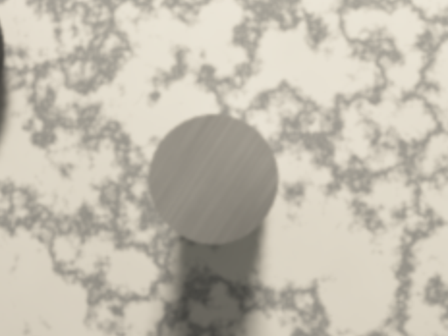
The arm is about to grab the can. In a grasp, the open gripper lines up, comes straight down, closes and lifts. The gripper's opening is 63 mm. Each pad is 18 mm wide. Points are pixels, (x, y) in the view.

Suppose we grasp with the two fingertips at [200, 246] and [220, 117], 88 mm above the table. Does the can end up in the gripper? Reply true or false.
true
